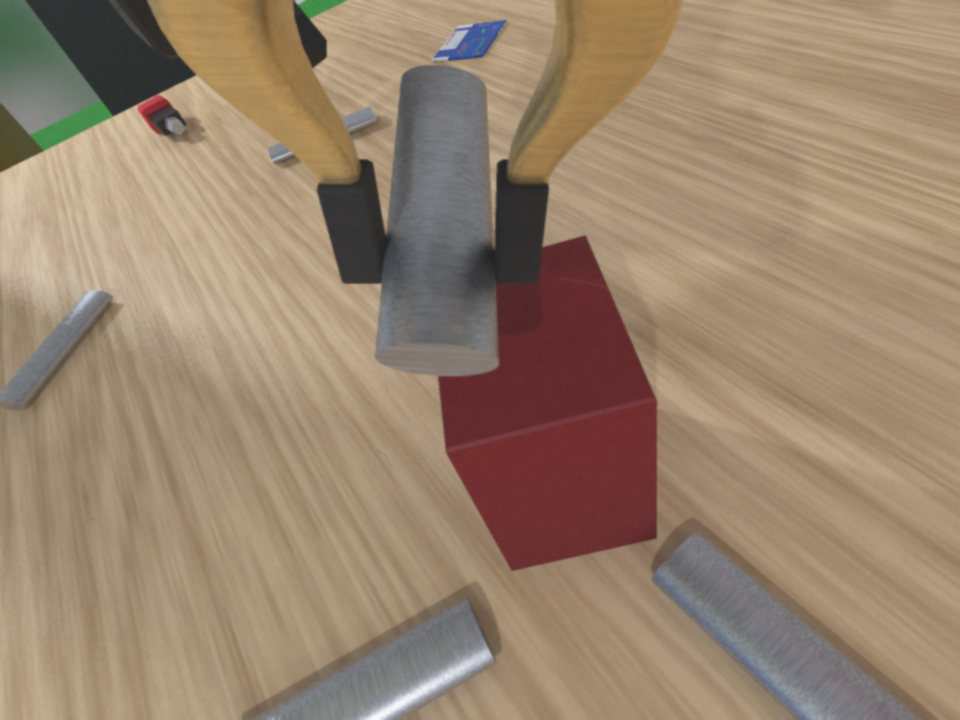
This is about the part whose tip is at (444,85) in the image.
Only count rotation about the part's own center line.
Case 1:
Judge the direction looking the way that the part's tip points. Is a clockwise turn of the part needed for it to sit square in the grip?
No
